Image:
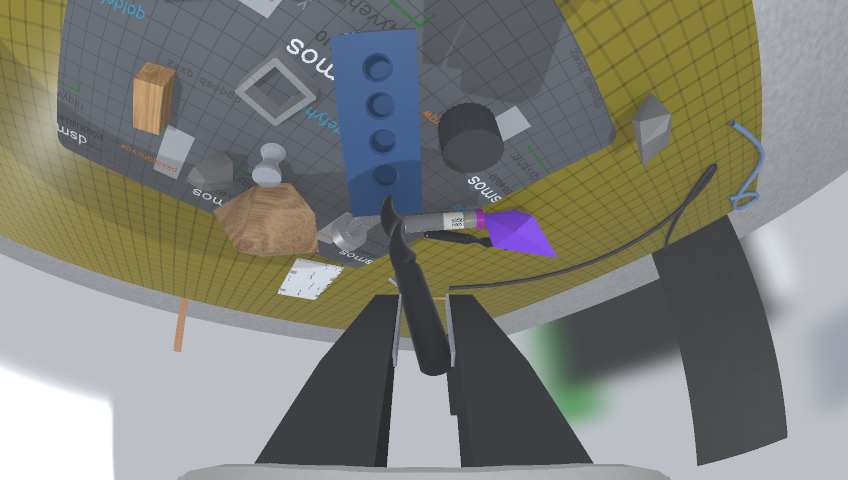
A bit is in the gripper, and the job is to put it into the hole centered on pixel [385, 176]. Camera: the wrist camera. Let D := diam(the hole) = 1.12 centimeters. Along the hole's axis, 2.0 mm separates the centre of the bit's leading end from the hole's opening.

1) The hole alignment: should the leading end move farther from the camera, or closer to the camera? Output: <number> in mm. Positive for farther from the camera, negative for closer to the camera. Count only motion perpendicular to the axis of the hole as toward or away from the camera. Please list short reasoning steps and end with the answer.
Leading end at [387, 203], hole at [385, 176]
Gap along the axis ≈ 2.0 mm
Pushed straight in, it lands at [387, 201]
Its miss has a component of 25.1 px farther from the camera
Scale that way ≈ 1.76 px/mm
Offset = 25.1 / 1.76 = 14.3 mm
Final answer: -14.3

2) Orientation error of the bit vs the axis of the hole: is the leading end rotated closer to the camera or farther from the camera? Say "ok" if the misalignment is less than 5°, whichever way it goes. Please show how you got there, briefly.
Leading end at [387, 203]
50 mm back along its center line: [406, 265]
If it were straight, that would be at [384, 267]
The difference has a component of 2.3 px closer to the camera
At about 1.97 px/mm, that's 2.3 / 1.97 = 1.2 mm
Its tail end leans asin(1.2 / 50) = 1° that way, so its leading end points farther from the camera
Final answer: ok

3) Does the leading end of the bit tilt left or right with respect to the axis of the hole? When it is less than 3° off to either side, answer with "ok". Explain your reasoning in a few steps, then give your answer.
Leading end at [387, 203]
50 mm back along its center line: [406, 265]
If it were straight, that would be at [384, 267]
The difference has a component of 21.1 px right
At about 2.58 px/mm, that's 21.1 / 2.58 = 8.2 mm
Its tail end leans asin(8.2 / 50) = 9° that way, so its leading end points left
Final answer: left
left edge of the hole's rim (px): [374, 176]
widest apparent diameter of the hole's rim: 22 px
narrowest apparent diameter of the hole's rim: 20 px
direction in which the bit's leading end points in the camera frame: [-0.24, -0.57, 0.79]
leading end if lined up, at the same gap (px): [385, 178]
